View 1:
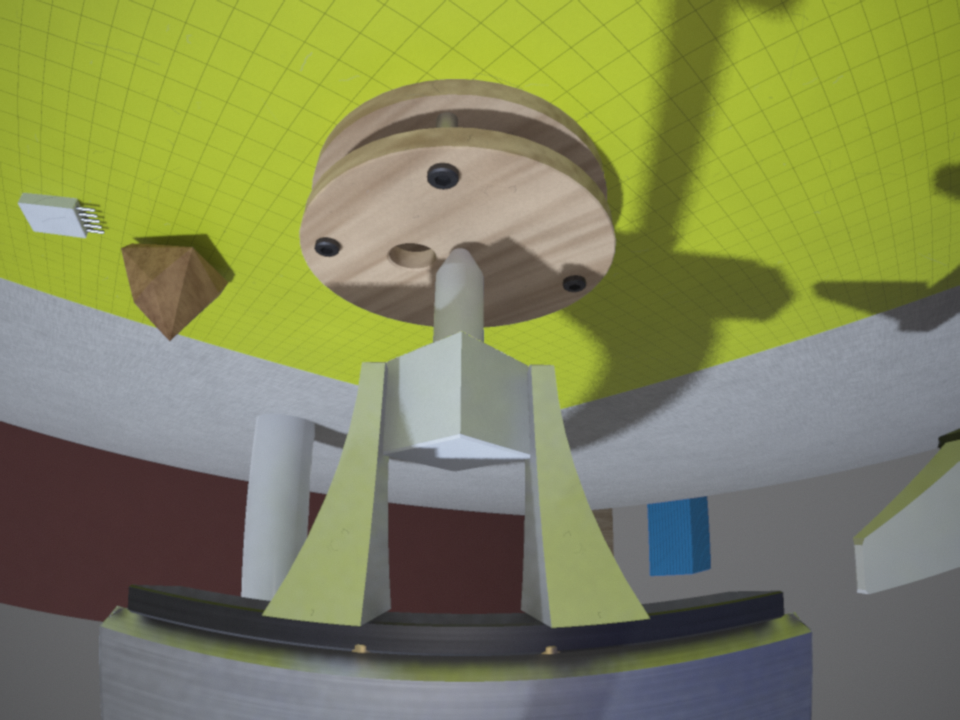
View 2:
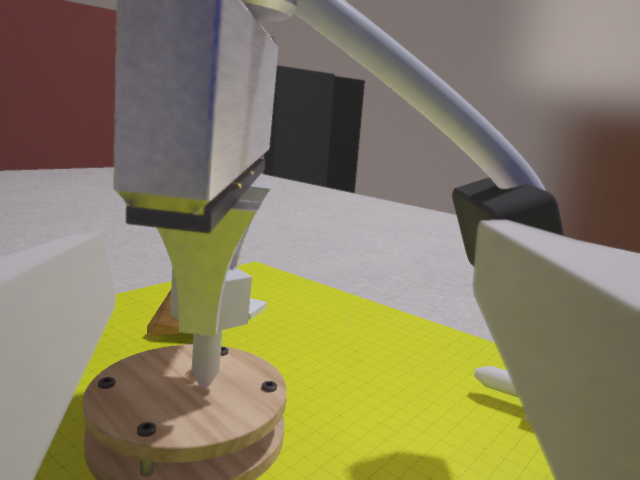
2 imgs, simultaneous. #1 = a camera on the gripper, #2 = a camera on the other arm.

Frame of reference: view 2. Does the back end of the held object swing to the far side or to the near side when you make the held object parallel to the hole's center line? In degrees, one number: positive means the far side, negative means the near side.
1

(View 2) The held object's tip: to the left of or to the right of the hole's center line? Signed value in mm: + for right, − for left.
2.6

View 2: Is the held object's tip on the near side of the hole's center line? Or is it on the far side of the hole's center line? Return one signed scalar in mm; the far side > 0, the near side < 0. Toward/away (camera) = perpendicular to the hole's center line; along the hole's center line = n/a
-13.5

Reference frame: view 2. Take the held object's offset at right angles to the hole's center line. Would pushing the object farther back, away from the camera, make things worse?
No

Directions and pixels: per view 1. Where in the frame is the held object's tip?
(460, 254)

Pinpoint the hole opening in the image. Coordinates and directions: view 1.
(412, 257)

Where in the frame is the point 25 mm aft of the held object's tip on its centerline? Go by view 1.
(458, 342)

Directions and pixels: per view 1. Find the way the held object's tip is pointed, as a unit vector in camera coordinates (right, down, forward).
[0.00, -0.91, 0.41]

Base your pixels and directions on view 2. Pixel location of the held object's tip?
(204, 384)

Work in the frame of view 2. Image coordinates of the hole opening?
(198, 373)

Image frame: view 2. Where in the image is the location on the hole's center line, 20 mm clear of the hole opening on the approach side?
(199, 333)

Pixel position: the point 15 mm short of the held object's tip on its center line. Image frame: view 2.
(206, 352)

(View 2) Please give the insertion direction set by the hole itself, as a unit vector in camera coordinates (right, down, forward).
[-0.08, 0.97, 0.25]

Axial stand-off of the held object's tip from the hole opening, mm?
2.1 mm

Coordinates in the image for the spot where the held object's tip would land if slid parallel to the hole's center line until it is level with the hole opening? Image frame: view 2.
(204, 388)

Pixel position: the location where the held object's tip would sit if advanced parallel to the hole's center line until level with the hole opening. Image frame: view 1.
(460, 247)

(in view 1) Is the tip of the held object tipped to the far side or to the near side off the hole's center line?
Far side
